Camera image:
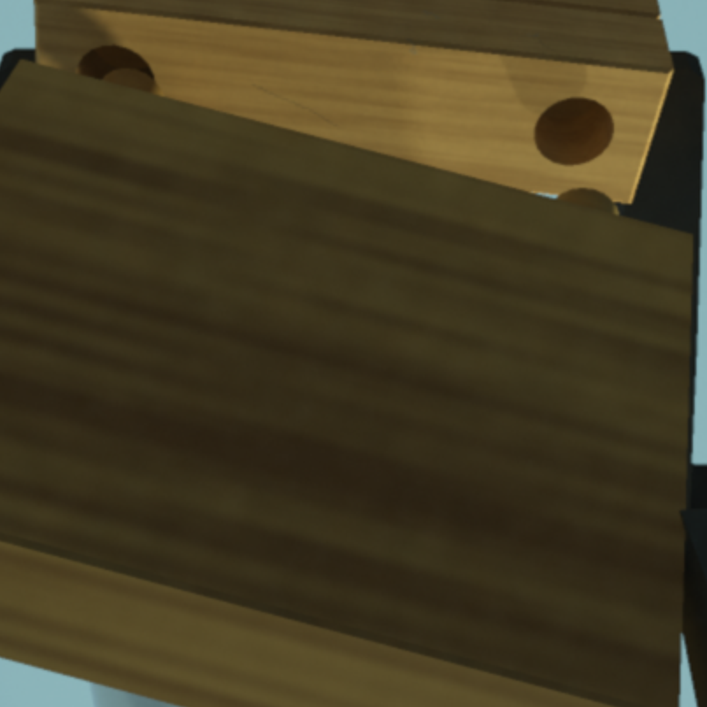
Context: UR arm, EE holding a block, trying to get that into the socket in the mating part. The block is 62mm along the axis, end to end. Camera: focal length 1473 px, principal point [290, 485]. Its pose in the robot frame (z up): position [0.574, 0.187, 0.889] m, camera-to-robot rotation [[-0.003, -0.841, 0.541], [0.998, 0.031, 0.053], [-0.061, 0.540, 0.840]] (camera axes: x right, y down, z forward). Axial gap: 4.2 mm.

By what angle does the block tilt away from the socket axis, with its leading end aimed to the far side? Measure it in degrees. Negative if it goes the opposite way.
1
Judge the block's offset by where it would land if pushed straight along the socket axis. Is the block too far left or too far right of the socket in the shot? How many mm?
Right, 1.4 mm
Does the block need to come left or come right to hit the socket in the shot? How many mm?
Left, 1.4 mm
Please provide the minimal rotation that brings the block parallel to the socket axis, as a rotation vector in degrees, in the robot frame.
[2, 0, -8]
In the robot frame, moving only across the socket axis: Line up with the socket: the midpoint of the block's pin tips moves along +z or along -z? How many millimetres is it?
2.5 mm -z
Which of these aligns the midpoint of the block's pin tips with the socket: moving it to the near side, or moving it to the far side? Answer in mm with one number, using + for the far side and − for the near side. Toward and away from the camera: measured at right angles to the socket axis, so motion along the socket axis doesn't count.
-2.7
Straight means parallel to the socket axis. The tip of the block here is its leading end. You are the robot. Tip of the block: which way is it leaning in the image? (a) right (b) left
a
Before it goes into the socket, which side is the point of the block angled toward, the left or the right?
It's angled toward the right.
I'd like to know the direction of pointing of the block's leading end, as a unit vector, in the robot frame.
[0.96, 0.22, 0.19]
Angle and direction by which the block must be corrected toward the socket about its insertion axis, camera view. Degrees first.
4° counterclockwise
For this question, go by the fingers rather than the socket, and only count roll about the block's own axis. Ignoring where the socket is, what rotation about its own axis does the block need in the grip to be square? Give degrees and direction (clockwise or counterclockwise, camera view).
8° counterclockwise
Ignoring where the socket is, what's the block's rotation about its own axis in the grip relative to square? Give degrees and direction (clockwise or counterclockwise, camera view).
8° clockwise
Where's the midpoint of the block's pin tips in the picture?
[357, 155]
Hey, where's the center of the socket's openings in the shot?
[345, 106]
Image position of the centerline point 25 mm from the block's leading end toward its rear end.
[306, 317]
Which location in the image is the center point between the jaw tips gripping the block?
[232, 527]
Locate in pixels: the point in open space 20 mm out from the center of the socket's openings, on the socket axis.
[338, 232]
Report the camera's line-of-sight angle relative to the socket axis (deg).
32
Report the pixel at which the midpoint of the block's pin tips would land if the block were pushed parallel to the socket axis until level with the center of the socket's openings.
[358, 131]
